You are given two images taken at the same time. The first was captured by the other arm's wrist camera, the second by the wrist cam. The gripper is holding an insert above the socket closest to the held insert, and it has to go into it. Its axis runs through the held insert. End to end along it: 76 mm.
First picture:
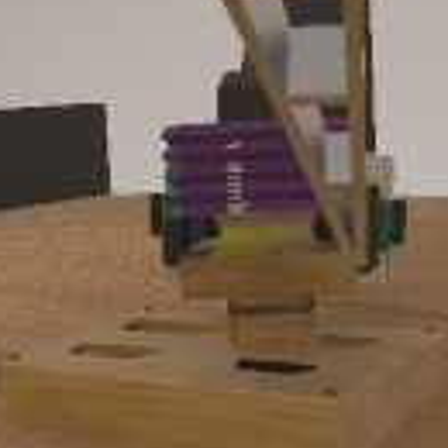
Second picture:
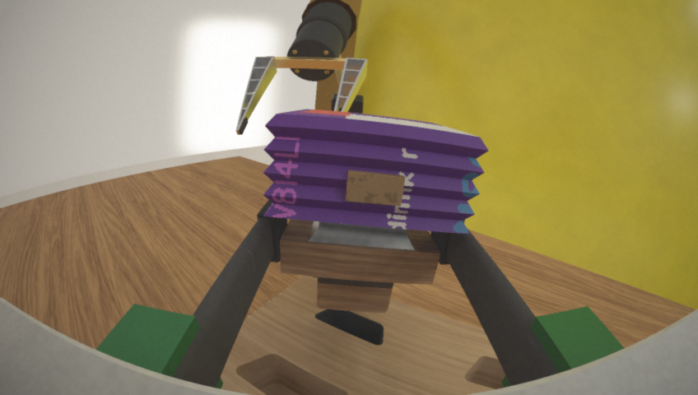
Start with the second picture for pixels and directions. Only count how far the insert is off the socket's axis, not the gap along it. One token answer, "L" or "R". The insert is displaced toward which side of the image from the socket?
L

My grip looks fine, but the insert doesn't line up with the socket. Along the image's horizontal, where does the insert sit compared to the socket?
To the left of it.

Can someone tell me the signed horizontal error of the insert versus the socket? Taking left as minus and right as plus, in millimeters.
-1.3 mm

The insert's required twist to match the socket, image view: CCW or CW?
CW

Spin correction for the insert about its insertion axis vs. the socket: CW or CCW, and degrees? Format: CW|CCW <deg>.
CW 28

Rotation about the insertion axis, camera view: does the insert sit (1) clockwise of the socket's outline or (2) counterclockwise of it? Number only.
2

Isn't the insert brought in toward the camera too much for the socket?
No

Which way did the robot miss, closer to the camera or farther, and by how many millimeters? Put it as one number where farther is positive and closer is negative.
+4.7 mm
